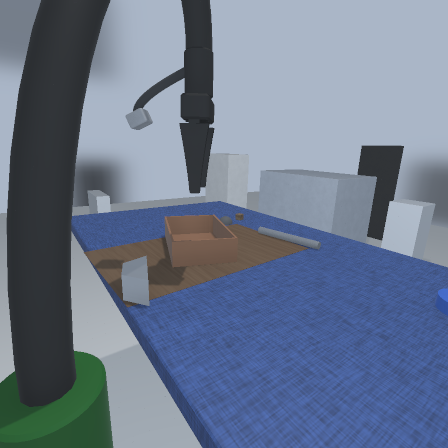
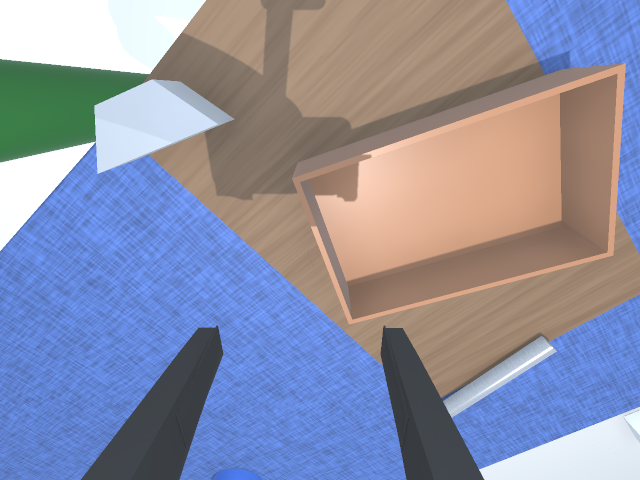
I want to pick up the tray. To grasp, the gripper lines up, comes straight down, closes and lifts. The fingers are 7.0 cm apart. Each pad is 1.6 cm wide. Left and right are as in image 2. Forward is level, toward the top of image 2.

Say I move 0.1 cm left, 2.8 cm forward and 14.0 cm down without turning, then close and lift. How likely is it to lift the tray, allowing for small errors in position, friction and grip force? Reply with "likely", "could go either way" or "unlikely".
likely

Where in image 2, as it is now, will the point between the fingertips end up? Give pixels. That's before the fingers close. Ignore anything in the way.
(310, 186)

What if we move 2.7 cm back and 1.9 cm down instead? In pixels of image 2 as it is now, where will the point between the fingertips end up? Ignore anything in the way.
(304, 353)

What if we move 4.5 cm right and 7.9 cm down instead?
(377, 254)

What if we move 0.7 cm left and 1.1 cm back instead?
(287, 358)

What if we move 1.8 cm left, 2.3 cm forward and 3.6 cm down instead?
(268, 254)
